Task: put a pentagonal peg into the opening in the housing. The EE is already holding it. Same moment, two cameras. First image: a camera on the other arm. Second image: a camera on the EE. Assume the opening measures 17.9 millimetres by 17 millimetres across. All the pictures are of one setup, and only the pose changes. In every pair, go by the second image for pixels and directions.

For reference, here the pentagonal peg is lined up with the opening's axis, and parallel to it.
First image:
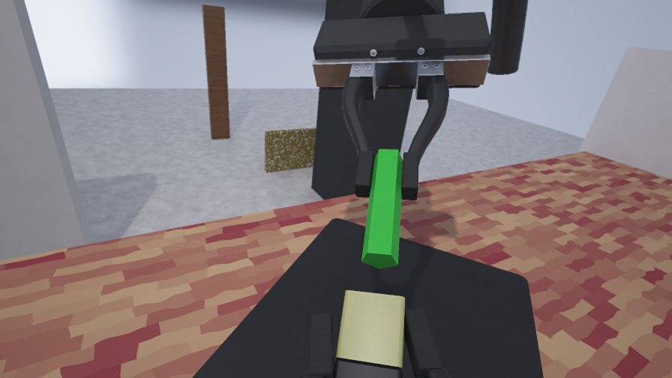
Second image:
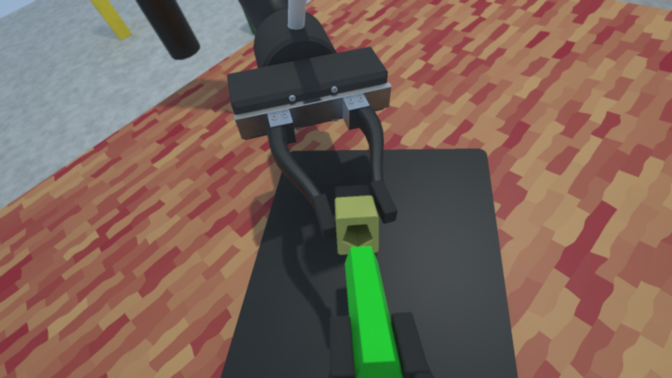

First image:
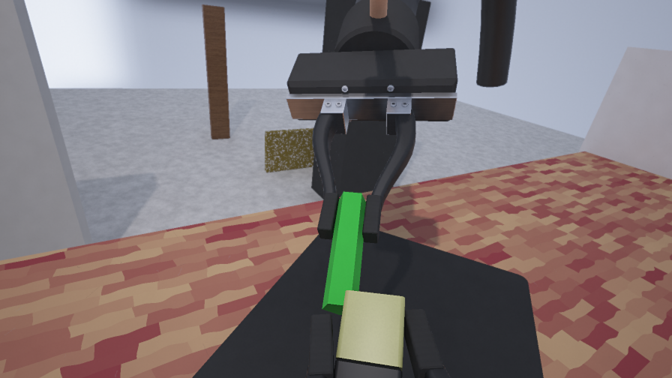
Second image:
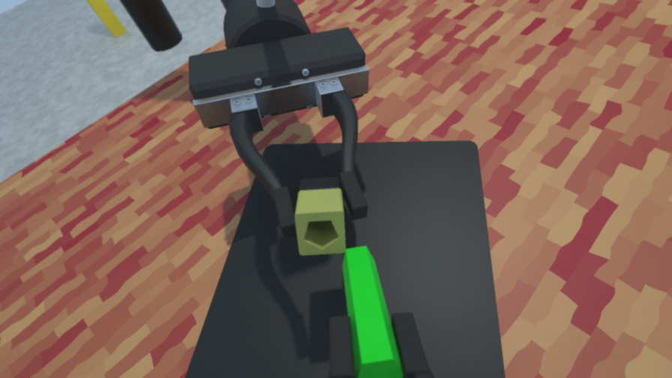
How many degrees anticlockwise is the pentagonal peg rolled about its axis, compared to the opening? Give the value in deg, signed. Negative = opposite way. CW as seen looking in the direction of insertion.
6
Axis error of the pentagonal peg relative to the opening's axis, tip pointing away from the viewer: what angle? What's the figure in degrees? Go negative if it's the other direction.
1
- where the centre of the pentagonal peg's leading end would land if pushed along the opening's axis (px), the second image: [357, 258]

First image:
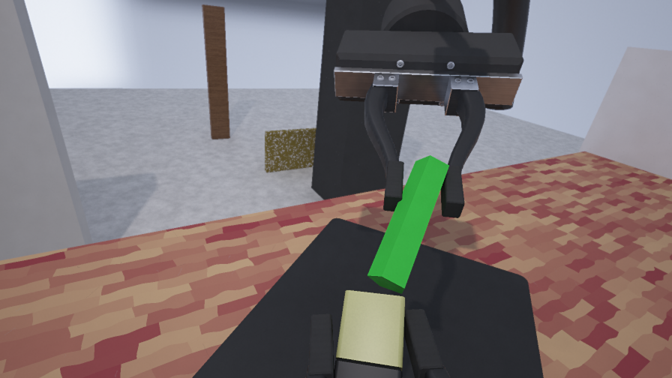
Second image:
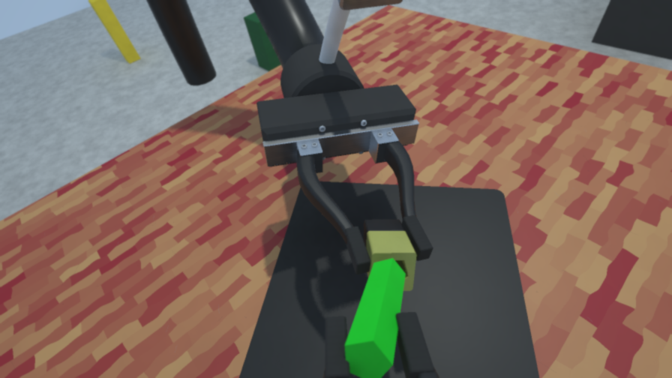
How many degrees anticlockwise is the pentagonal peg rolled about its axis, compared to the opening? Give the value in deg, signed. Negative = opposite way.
23
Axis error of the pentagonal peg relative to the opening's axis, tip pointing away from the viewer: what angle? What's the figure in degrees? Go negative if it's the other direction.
12
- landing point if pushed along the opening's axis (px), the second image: [385, 264]

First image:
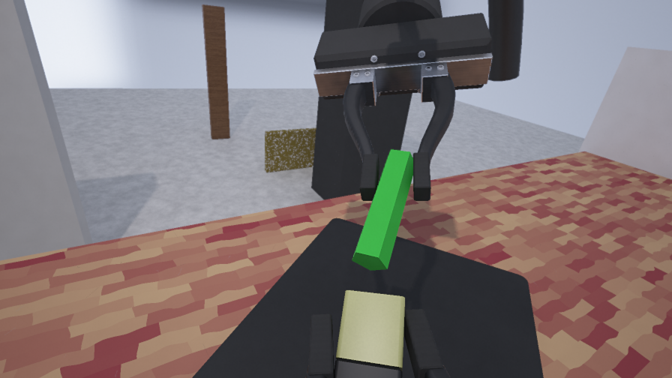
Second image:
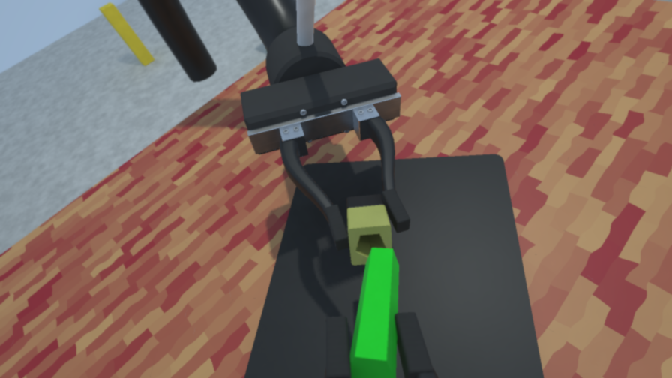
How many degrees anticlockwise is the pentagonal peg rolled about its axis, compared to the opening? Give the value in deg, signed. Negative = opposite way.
-3
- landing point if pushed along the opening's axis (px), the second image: [378, 241]

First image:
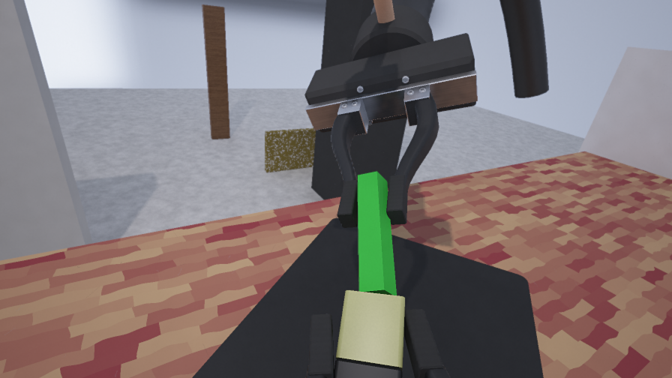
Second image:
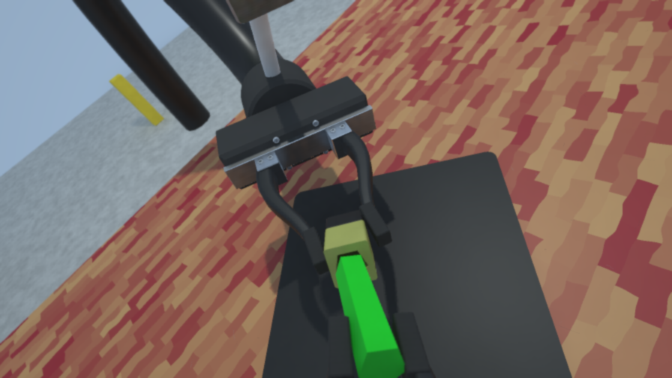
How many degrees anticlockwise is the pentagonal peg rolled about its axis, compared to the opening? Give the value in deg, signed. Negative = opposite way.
-12
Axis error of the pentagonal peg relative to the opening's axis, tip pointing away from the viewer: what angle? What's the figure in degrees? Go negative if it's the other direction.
1
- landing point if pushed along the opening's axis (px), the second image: [351, 265]
